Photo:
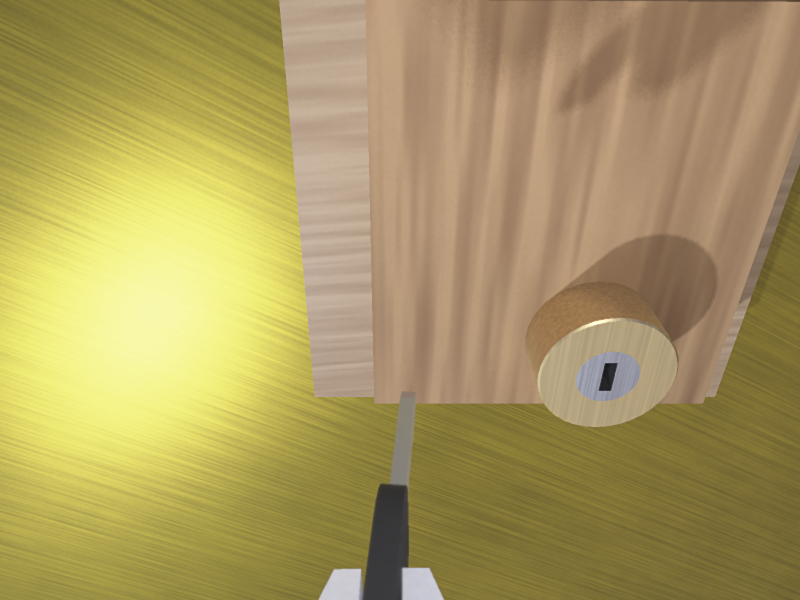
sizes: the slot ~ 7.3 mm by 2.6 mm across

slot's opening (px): [607, 377]
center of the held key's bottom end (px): [409, 395]
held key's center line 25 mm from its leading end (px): [392, 556]
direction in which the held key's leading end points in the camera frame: [0.09, -0.68, 0.73]
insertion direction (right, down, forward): [-0.01, -0.53, 0.85]
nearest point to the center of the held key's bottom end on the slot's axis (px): [651, 472]
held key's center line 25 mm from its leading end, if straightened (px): [413, 536]
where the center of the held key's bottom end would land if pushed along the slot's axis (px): [406, 306]
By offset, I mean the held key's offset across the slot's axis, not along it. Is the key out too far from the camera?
No
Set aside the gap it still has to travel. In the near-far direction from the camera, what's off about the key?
It's too near the camera.
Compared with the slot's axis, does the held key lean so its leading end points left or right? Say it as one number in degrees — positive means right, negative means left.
9
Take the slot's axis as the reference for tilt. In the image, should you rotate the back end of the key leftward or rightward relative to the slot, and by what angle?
Rightward, 9°
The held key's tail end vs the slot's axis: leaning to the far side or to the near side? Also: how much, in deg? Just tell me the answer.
far side, 8°
